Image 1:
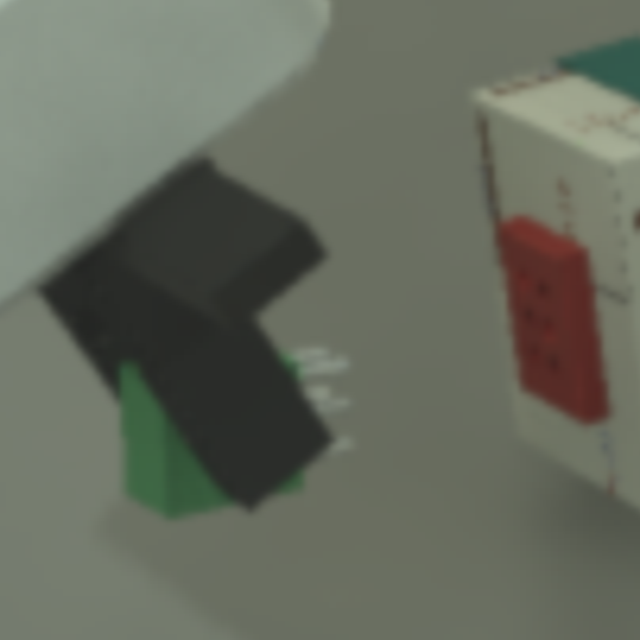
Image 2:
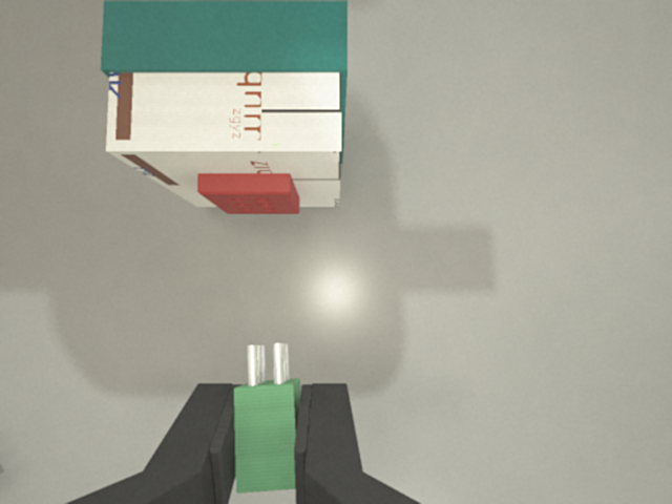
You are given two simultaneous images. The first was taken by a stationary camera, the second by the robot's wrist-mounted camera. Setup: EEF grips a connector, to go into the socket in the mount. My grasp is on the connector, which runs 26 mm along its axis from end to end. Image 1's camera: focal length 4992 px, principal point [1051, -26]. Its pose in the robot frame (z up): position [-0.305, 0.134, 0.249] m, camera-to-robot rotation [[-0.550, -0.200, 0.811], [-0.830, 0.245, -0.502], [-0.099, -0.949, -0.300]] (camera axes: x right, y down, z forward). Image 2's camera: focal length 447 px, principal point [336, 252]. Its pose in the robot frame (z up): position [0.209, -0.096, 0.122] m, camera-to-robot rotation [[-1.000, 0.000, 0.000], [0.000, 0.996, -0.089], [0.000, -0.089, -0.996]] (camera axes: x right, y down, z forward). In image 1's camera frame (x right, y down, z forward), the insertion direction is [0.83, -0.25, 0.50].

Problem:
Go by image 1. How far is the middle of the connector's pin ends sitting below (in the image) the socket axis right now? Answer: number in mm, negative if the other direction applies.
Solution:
1.3
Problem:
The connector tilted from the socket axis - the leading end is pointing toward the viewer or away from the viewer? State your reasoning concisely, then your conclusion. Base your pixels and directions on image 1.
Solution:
If it were straight, the connector would be seen about 69° from end-on
It's seen about 63° from end-on
Its rear end leans 69 - 63 = 6° toward the viewer, so its leading end points away from the viewer
So: Away
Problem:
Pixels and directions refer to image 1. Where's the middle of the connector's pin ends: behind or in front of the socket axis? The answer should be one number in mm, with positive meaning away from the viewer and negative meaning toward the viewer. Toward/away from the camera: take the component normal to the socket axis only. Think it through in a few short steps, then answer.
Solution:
Image 1: leading end at [336, 400], socket at [538, 324]
Image 2: leading end at [268, 344], socket at [254, 205]
Let g be the gap along the axis, d the offset away from image 1's camera, and s the offset downward in image 1
s ≈ 1.3 mm
In image 1 it looks 26.0 mm out along the axis: 0.92 g + 0.4 d = 26.0
In image 2 it looks 3.4 mm across the axis (right is positive): -0.84 d + 0.55 s = 3.4
Solving: g = 29.7 mm, d = -3.2 mm
So: -3.2
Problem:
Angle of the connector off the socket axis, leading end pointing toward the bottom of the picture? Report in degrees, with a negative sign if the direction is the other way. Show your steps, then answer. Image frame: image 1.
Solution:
Leading end at [336, 400]
20 mm back along its center line: [188, 433]
If it were straight, that would be at [185, 449]
The difference has a component of 14.3 px toward the top of the picture
At about 8.41 px/mm, that's 14.3 / 8.41 = 1.7 mm
Its rear end leans asin(1.7 / 20) = 5° that way, so its leading end points toward the bottom of the picture
So: 5
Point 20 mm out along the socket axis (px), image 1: [395, 370]
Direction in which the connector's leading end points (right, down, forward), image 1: [0.79, -0.14, 0.59]
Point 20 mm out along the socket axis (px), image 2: [252, 298]
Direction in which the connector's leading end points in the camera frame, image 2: [-0.07, -0.98, 0.21]
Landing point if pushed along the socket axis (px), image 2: [270, 205]
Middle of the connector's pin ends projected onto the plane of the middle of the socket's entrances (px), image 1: [551, 331]
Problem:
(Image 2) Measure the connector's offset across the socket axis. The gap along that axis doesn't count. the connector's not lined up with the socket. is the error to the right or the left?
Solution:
to the right
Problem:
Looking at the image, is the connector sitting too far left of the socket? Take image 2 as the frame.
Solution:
No
